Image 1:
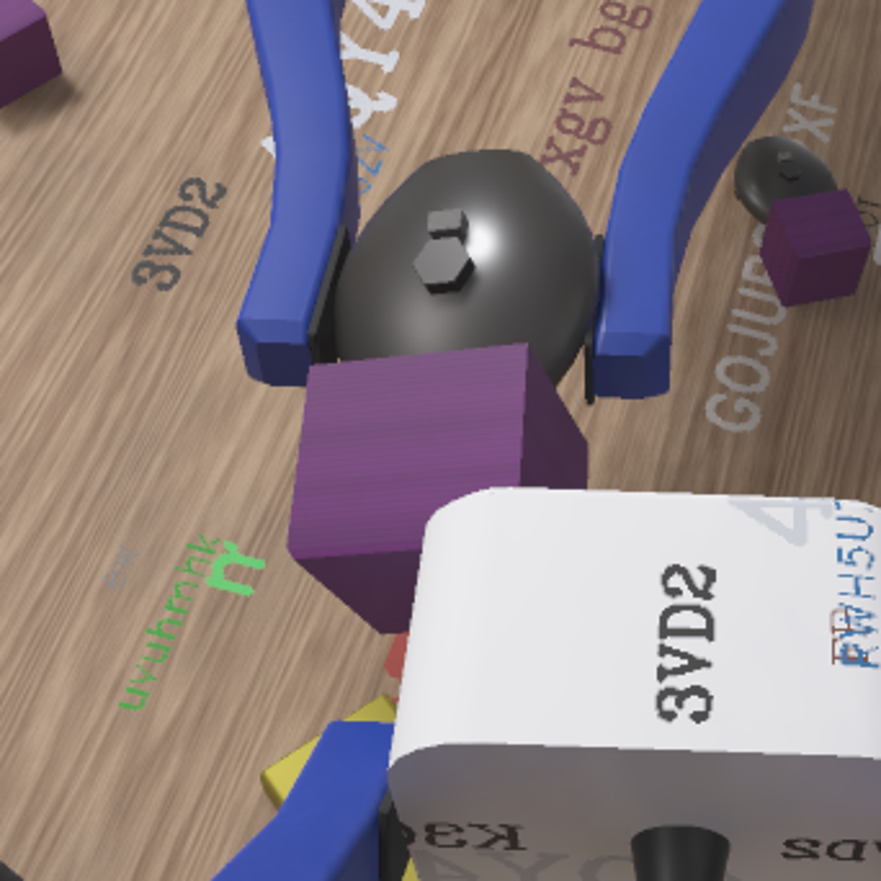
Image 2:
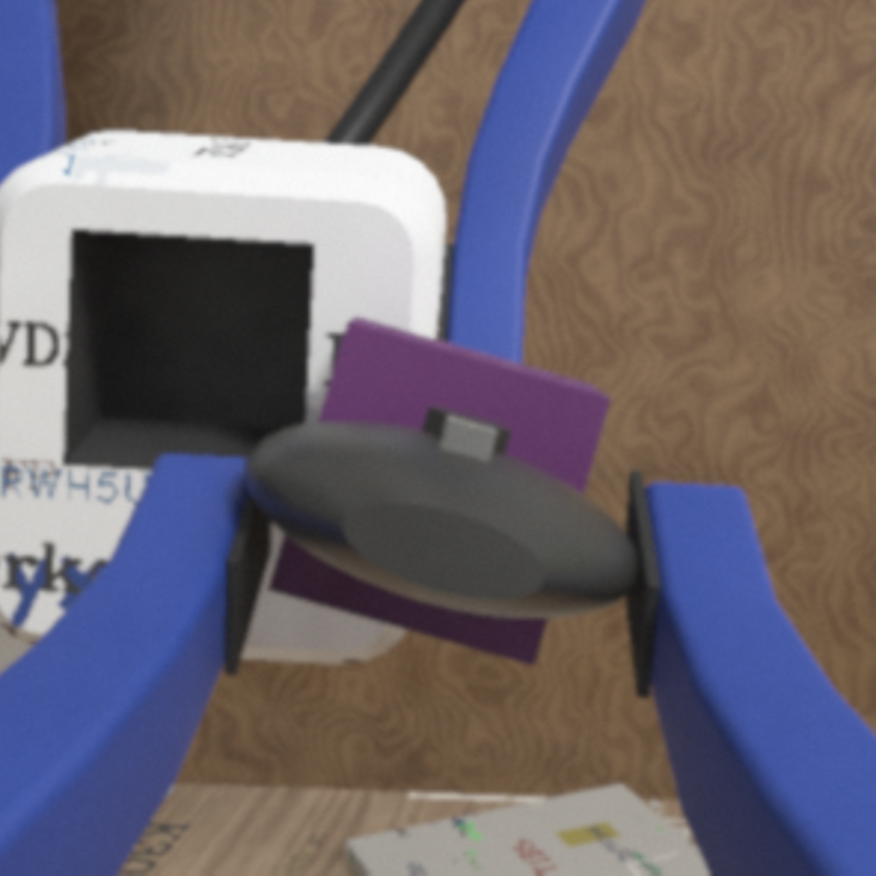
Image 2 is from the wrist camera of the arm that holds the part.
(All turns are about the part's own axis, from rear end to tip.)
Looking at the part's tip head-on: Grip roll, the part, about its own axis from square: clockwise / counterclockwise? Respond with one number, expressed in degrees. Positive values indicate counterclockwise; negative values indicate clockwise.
12.8

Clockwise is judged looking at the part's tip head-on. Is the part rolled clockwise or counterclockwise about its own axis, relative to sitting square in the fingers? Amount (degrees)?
Counterclockwise, 12.8°

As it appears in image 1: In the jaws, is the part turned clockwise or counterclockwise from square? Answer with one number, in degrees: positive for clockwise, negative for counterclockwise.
-12.8

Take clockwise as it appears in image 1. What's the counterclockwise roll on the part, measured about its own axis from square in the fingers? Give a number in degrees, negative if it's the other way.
12.8
